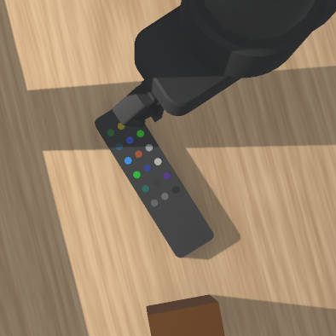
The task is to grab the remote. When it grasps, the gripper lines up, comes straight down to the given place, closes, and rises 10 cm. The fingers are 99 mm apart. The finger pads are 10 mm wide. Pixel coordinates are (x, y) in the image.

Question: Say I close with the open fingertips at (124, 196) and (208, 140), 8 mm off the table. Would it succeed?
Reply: Yes.
